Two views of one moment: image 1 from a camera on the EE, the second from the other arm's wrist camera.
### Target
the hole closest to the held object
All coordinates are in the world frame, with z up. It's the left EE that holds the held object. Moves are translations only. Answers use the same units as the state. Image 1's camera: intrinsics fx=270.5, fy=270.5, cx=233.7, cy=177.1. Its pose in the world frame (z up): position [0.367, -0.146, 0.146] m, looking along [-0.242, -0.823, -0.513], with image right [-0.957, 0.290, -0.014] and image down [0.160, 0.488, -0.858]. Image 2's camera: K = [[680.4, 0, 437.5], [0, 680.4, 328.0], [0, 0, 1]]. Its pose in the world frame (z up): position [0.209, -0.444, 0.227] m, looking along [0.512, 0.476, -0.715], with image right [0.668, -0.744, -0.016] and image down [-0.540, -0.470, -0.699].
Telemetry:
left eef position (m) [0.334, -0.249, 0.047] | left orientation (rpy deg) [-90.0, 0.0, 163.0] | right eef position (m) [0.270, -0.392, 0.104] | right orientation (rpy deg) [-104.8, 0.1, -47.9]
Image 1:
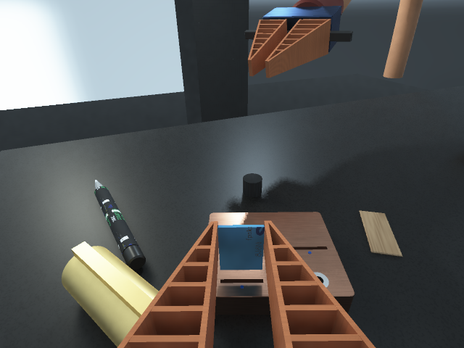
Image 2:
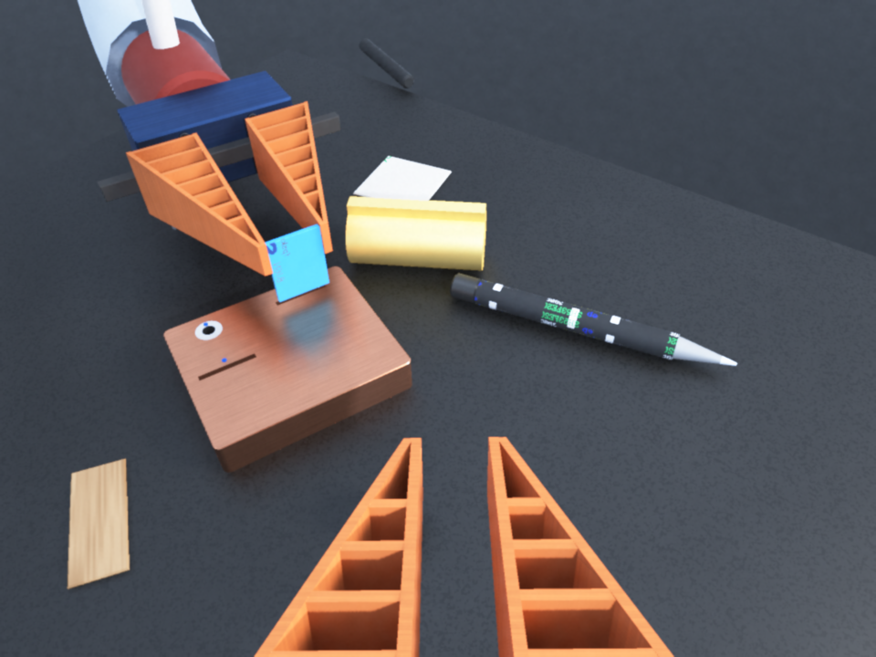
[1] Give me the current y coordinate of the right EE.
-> -0.392 m

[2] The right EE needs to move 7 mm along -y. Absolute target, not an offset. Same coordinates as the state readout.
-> [0.270, -0.399, 0.104]

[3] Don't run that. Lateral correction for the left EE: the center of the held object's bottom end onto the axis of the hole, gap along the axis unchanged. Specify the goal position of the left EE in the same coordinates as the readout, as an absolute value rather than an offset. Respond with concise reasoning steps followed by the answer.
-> Now at [0.334, -0.249, 0.047]
Move by [0.001, 0.004, 0.000]
x: 0.334 + 0.001 = 0.335
y: -0.249 + 0.004 = -0.245
z: 0.047 + 0.000 = 0.047
So: [0.335, -0.245, 0.047]
